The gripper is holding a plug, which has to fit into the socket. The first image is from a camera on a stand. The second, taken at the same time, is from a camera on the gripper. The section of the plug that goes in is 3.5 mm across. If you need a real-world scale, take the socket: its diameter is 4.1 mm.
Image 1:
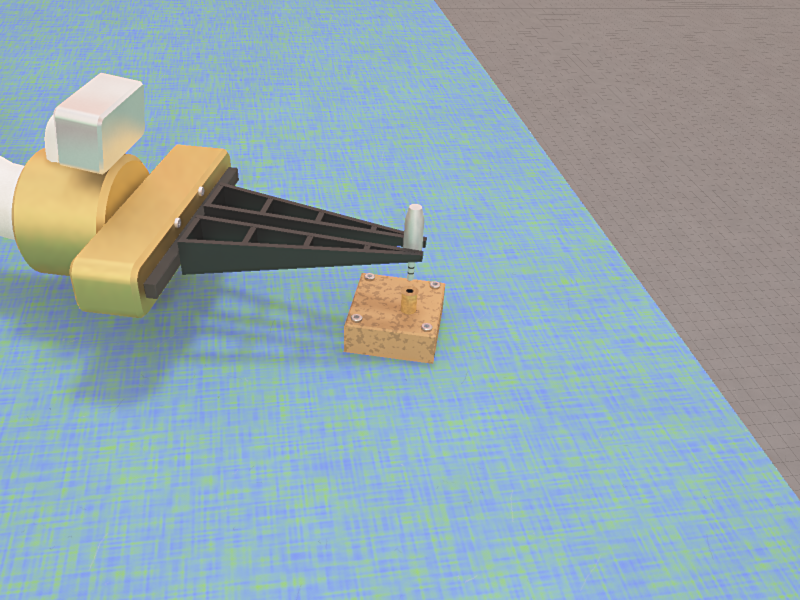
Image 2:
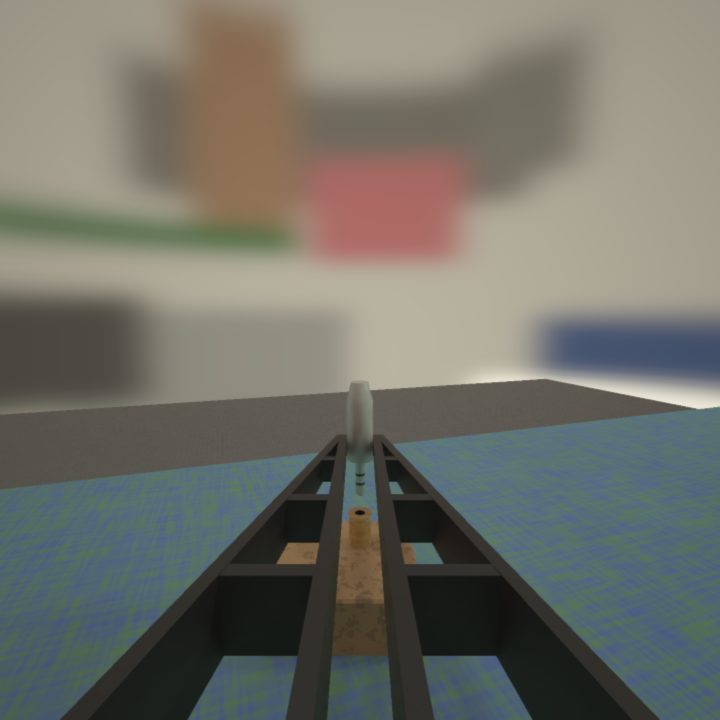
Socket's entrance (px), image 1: (409, 291)
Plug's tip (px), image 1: (410, 279)
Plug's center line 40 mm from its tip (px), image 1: (415, 212)
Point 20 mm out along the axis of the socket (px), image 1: (412, 259)
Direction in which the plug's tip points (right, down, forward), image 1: [-0.06, 0.82, 0.58]
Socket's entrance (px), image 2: (359, 512)
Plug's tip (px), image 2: (360, 494)
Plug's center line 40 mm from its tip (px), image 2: (359, 390)
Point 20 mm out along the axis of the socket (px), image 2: (359, 462)
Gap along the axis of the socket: 0.74 cm
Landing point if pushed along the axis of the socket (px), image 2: (360, 513)
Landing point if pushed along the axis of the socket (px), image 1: (409, 291)
